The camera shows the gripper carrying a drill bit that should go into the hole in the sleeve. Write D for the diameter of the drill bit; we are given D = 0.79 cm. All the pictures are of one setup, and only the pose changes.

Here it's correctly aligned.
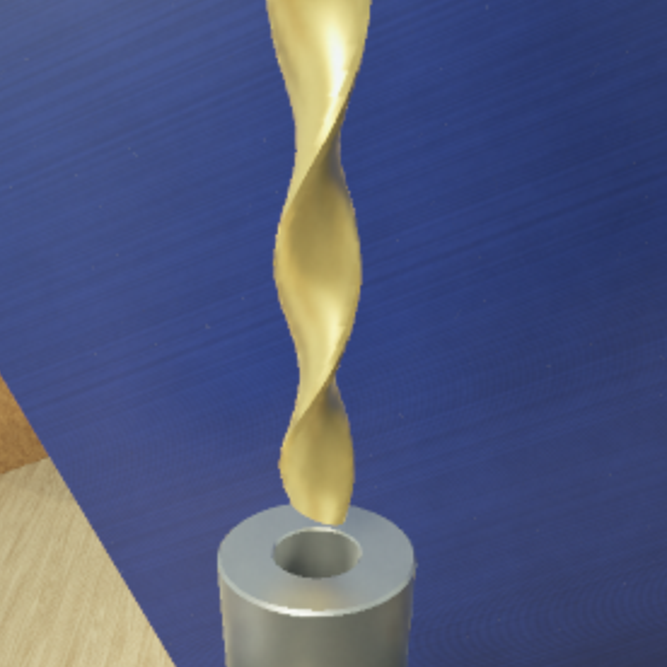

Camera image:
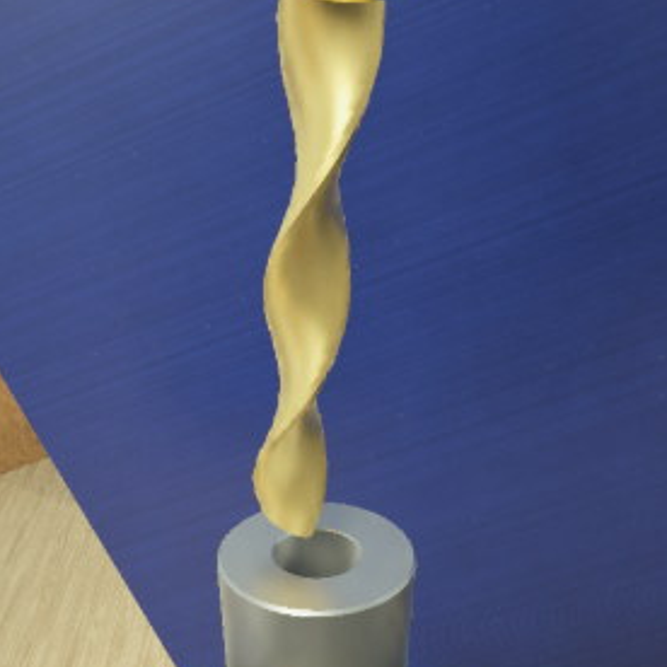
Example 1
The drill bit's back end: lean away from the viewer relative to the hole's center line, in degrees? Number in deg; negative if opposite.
-4.7
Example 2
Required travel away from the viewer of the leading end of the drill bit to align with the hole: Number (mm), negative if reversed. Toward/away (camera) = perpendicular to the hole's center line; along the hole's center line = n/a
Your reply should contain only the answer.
-0.5
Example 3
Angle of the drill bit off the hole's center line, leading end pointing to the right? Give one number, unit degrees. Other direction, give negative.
-5.4
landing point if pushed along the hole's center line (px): (287, 549)

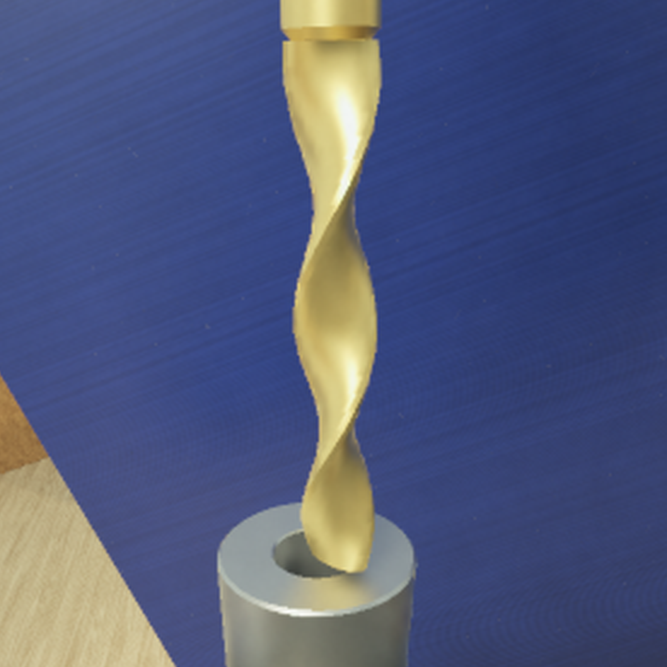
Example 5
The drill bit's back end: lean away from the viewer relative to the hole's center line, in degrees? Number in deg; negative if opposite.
+6.3
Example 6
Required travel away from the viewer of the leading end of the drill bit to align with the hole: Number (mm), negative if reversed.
+2.5
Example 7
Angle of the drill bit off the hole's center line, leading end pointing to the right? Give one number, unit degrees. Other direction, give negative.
+1.7
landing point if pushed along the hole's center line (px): (338, 564)
